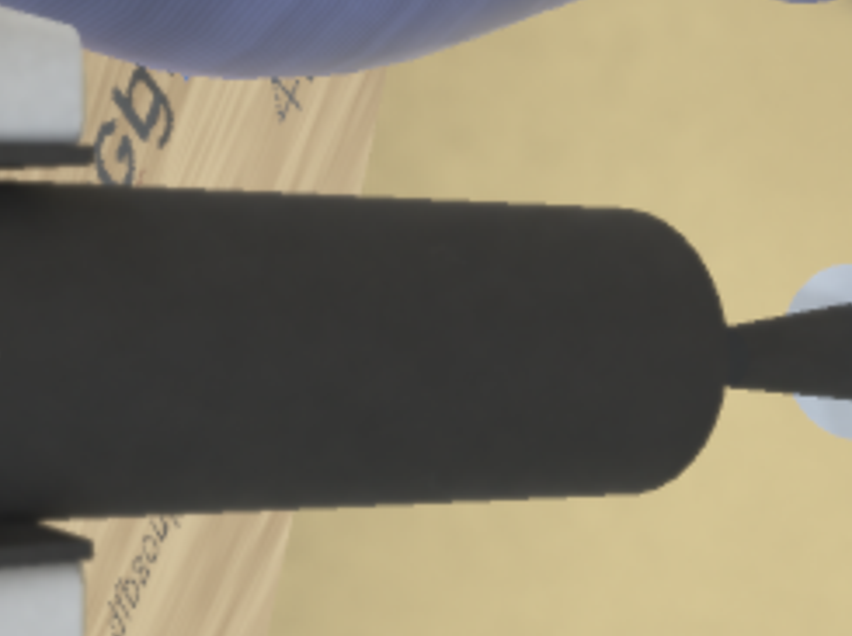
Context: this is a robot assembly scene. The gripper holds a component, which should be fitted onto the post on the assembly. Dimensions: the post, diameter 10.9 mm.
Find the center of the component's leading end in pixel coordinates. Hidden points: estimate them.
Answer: (620,350)
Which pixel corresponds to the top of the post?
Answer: (725,357)
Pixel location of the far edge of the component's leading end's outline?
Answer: (522,355)
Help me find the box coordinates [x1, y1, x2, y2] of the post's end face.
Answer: [701, 326, 748, 387]
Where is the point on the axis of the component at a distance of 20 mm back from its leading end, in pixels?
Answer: (292,350)
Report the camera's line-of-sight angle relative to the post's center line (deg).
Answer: 44 degrees
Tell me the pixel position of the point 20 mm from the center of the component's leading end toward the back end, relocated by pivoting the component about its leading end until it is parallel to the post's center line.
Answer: (288,364)
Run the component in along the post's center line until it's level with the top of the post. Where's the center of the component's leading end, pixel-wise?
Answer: (751,345)
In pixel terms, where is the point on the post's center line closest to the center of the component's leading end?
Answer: (595,363)
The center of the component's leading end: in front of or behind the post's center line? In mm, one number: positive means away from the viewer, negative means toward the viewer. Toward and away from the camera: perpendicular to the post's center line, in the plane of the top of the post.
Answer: -2
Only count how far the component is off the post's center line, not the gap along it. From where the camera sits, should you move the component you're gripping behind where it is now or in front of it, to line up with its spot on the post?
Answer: Behind
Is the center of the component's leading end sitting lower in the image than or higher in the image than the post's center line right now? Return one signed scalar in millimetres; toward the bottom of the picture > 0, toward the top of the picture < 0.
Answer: -1
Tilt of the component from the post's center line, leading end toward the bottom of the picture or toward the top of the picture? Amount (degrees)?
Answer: down, 2 degrees
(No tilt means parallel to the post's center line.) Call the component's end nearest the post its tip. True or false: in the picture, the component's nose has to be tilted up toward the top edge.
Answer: True
